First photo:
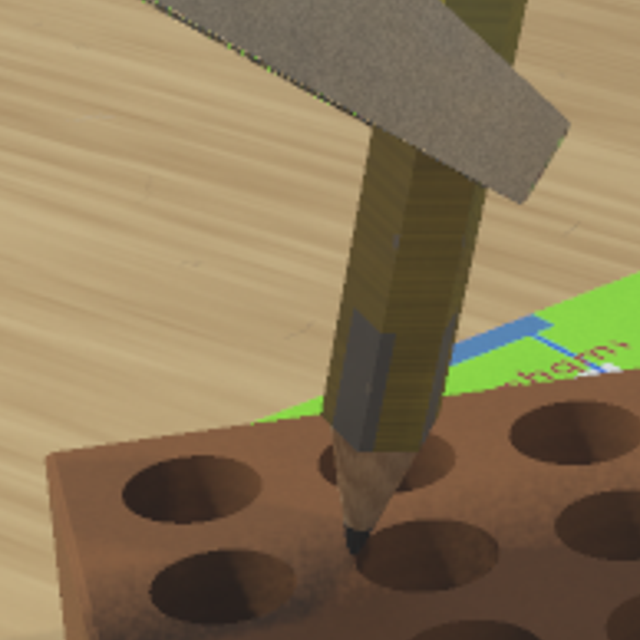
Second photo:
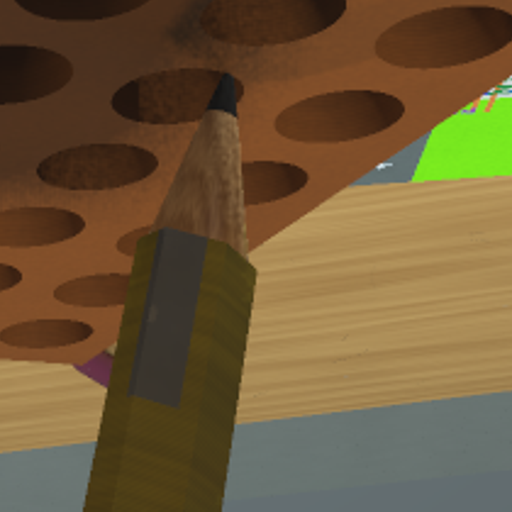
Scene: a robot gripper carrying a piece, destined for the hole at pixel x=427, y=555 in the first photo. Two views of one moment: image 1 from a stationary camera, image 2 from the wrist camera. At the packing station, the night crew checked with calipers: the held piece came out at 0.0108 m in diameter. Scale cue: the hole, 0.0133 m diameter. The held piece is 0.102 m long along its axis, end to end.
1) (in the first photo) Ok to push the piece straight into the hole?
Not yet. Swing the piece's back end 10.6 degrees to the left and 16.9 degrees away from the viewer, pivoting on its leading end. Shift the piece 7 mm to the right and 1 mm toward the viewer. Then push it straight in.
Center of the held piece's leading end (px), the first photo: (353, 550)
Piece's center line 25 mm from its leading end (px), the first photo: (392, 353)
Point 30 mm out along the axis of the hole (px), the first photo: (409, 258)
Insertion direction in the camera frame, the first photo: [0.03, 0.90, 0.44]
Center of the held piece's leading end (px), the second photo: (228, 76)
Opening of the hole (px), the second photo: (177, 97)
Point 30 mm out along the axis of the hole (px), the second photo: (235, 428)
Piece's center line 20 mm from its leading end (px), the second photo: (192, 280)
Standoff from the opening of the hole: 0 mm
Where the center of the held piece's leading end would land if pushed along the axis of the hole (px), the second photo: (227, 72)
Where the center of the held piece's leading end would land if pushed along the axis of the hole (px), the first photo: (353, 554)
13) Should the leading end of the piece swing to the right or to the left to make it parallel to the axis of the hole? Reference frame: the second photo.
Left
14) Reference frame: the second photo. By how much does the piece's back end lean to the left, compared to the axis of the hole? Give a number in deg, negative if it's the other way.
19.6
